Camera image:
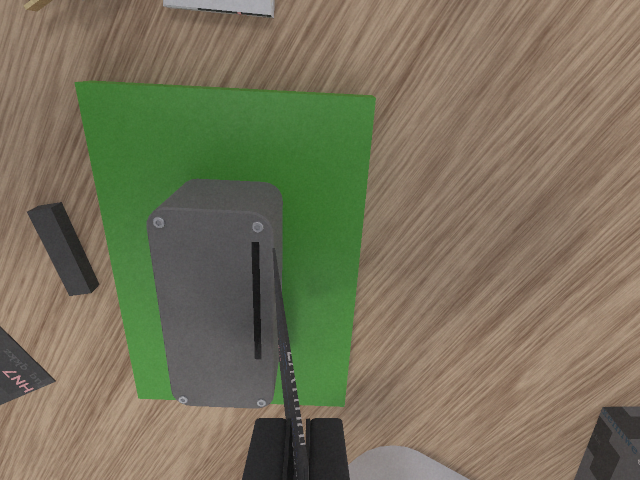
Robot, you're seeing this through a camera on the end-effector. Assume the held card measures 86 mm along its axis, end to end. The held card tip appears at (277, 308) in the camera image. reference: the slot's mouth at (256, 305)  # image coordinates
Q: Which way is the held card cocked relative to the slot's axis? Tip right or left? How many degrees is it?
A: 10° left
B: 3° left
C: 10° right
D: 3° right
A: A

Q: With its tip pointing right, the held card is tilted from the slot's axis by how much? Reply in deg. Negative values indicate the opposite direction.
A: -10

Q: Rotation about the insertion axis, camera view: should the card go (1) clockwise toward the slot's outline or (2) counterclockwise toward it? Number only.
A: 1

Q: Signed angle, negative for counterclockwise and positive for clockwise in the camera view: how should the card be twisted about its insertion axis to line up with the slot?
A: 3°

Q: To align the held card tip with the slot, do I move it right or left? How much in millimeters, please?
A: 8.2 mm left

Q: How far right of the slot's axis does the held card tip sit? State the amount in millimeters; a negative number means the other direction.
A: 8.2

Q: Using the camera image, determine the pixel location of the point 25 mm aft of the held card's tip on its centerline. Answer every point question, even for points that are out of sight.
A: (282, 351)

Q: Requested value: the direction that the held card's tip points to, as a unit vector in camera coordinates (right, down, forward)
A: [-0.17, -0.42, 0.89]

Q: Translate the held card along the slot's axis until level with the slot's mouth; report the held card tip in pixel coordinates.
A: (277, 305)
